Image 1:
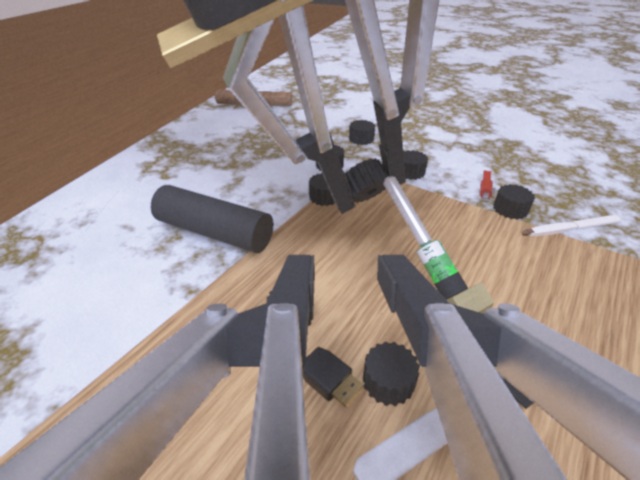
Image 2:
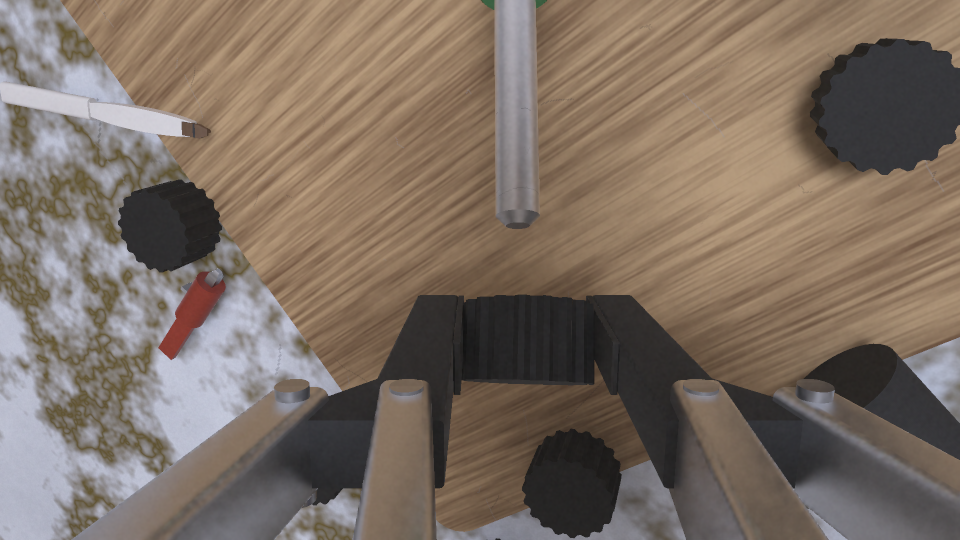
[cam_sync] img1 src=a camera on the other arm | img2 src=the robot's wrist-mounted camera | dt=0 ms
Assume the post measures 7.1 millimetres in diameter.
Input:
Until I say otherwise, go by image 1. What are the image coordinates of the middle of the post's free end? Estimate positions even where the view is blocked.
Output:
(387, 178)
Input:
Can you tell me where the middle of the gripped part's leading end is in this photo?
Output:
(371, 191)
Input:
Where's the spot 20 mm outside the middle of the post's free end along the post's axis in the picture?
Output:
(370, 148)
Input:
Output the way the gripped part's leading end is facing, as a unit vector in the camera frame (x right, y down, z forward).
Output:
[0.41, 0.87, -0.26]
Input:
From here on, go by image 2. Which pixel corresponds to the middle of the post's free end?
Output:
(517, 225)
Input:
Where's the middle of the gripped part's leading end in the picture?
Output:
(528, 305)
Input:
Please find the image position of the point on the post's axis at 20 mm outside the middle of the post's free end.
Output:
(519, 351)
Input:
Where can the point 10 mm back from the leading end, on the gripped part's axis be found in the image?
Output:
(527, 354)
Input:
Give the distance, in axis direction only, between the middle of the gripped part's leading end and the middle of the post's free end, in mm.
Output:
7.4
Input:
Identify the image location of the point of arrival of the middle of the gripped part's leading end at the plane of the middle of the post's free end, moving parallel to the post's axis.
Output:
(527, 269)
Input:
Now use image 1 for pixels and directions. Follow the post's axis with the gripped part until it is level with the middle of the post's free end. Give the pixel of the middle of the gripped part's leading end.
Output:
(377, 201)
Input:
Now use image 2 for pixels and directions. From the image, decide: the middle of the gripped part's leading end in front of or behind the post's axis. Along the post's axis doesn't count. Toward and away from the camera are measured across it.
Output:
behind
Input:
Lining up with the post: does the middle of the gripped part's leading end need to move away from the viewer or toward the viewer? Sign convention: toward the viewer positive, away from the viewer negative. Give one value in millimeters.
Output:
+33.2
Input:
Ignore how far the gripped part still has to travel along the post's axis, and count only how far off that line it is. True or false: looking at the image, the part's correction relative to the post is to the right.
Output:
False
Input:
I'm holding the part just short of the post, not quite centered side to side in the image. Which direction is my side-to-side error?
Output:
Rightward.
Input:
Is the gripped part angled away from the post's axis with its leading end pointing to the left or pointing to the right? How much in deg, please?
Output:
2° right
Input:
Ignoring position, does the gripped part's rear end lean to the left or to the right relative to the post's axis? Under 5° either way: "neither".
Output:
neither
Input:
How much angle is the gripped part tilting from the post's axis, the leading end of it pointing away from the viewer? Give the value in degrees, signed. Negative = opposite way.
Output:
-1
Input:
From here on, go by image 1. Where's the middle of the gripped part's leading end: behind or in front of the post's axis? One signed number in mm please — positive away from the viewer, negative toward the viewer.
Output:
+31.1
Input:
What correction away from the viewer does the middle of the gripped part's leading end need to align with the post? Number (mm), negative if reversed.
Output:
-31.1
